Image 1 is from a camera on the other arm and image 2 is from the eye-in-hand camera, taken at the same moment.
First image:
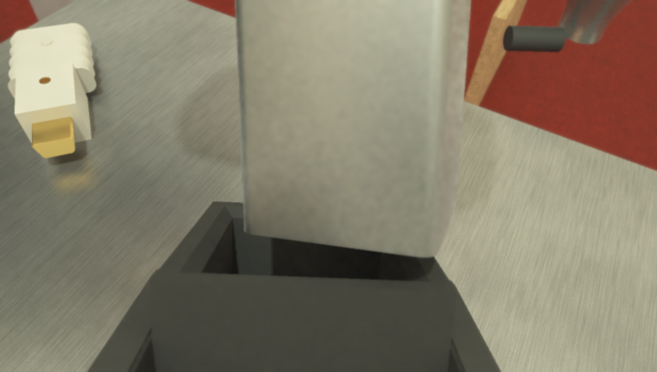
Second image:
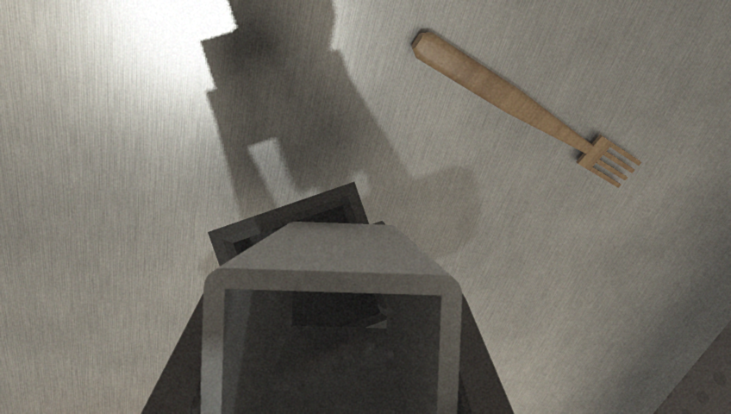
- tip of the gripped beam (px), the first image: (359, 215)
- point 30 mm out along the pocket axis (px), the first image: (316, 63)
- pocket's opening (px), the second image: (307, 279)
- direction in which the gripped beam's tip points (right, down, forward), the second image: [-0.04, -0.04, 1.00]
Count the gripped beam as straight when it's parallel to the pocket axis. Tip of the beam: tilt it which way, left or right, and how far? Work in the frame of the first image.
3° to the left
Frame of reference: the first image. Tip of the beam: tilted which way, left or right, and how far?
3° to the right
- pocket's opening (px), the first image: (307, 236)
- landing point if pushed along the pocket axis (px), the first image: (357, 243)
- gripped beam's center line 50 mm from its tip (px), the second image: (336, 329)
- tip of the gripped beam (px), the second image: (340, 279)
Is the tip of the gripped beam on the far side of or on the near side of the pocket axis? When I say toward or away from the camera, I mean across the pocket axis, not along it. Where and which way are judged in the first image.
near side
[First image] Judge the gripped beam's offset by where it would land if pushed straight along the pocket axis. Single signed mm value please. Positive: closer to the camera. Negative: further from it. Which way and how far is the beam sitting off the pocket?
2.1
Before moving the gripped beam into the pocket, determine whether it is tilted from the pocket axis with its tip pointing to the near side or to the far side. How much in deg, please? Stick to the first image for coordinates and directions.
far side, 2 degrees
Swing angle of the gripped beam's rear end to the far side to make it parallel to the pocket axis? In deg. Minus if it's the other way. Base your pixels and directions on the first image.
2
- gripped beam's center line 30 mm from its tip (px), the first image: (363, 32)
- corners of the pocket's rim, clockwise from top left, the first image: (232, 208), (384, 215), (413, 275), (196, 267)
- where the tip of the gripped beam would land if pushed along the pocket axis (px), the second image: (340, 277)
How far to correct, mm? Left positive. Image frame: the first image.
8.8 mm
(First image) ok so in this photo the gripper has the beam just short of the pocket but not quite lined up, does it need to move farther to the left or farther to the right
farther to the left
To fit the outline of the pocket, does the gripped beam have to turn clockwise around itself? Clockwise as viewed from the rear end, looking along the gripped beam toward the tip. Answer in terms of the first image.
no
